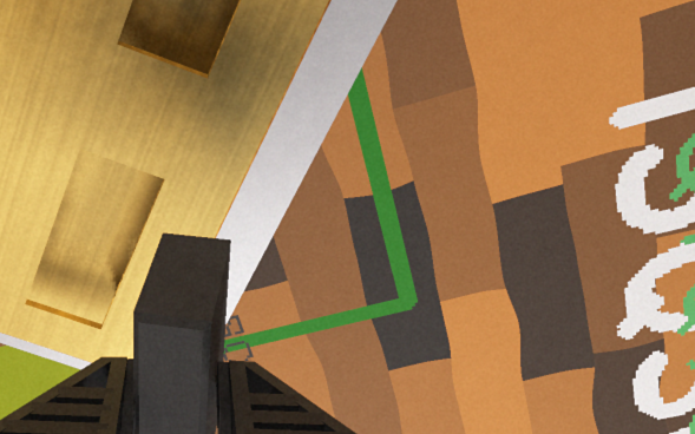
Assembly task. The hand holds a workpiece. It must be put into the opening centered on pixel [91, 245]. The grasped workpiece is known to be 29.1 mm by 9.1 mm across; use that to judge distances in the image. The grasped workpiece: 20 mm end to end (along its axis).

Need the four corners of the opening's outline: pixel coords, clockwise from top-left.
(80, 148), (164, 179), (100, 329), (24, 304)
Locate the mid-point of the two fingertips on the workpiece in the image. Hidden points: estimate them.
(177, 371)
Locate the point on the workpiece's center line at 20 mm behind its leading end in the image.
(168, 415)
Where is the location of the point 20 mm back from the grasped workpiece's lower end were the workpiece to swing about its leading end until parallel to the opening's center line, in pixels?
(189, 418)
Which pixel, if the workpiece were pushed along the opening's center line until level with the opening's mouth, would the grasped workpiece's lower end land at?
(199, 198)
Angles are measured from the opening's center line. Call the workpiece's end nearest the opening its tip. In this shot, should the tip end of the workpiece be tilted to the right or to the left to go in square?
It should be tilted to the left.
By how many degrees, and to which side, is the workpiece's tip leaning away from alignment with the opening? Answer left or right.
7 degrees, right
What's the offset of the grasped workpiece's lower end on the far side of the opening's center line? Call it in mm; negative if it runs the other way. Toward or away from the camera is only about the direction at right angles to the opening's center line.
-12.9
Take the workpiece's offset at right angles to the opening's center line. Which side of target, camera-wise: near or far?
Near.
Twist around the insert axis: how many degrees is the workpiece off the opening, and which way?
20°, counterclockwise
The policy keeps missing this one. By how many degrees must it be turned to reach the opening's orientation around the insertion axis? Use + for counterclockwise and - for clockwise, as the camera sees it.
-20°
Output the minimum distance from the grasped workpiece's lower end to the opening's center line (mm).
22.3 mm
